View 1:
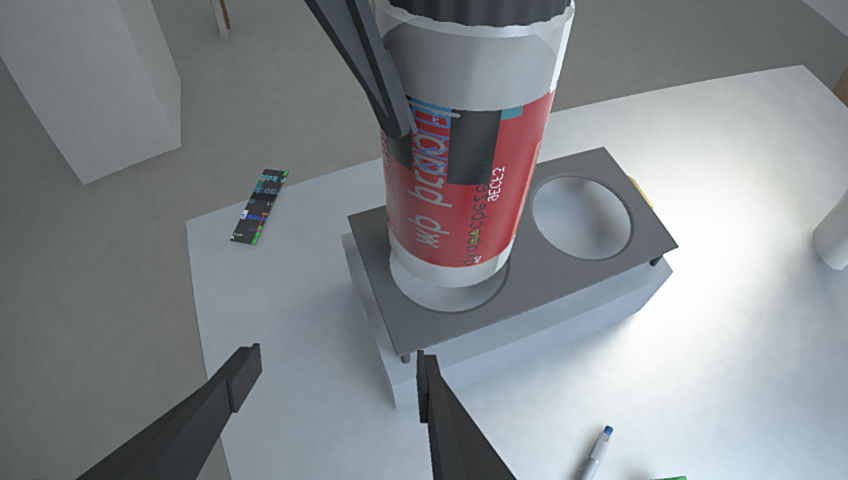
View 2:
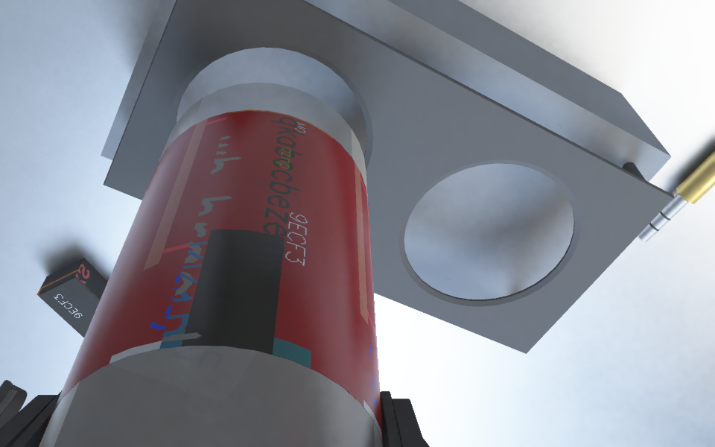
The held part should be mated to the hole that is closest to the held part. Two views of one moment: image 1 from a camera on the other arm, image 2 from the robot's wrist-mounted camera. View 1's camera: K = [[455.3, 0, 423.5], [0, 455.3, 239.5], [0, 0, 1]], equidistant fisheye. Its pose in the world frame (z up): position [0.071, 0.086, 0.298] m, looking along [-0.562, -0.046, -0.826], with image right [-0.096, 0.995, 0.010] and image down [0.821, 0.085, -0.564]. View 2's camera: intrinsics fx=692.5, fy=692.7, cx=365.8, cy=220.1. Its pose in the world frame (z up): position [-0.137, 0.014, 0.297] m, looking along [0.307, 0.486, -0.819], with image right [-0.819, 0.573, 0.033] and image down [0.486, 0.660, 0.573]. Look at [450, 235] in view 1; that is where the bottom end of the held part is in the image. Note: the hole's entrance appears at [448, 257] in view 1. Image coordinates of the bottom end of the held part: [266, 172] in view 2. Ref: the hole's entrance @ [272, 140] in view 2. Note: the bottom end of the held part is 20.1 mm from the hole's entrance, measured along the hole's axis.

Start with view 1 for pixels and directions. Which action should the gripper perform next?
It's lined up and straight, so push it straight in.
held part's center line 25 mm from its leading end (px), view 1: [454, 202]
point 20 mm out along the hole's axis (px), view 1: [450, 235]
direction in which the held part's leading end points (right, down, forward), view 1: [-0.01, 0.56, 0.83]
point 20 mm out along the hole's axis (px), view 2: [266, 171]
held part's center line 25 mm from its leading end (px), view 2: [259, 219]
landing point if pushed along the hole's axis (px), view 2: [272, 140]
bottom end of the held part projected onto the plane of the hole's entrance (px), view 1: [448, 257]
